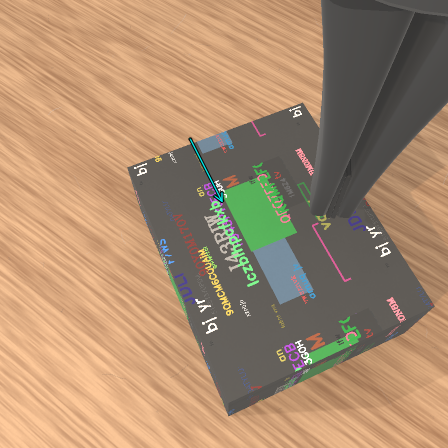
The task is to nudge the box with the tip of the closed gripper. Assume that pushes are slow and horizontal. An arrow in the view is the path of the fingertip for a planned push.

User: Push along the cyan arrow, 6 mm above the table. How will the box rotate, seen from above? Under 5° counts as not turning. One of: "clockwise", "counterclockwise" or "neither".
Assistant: neither
